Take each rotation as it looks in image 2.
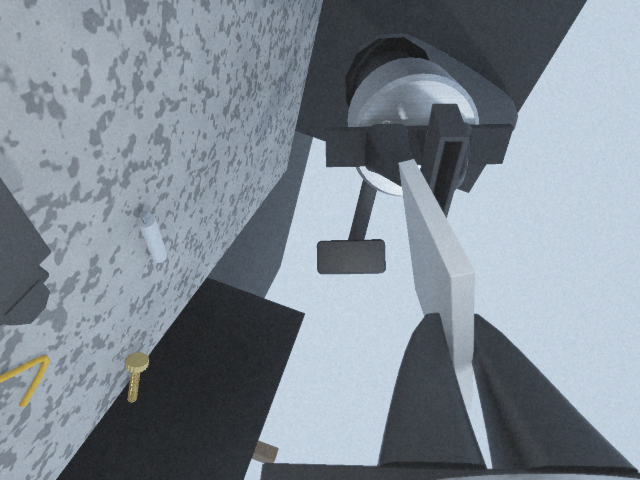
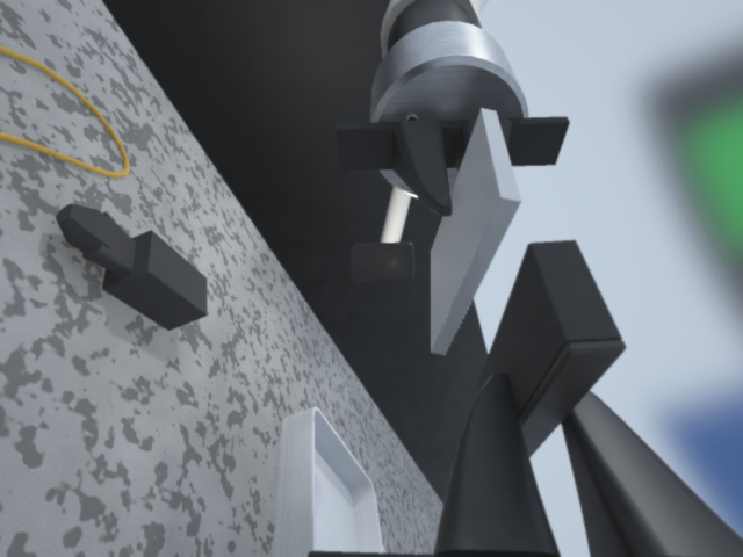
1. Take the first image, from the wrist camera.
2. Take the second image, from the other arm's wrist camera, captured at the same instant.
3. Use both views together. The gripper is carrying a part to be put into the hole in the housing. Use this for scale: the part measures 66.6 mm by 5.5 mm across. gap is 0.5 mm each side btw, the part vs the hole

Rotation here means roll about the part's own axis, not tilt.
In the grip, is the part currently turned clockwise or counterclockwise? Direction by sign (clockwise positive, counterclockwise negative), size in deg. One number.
12
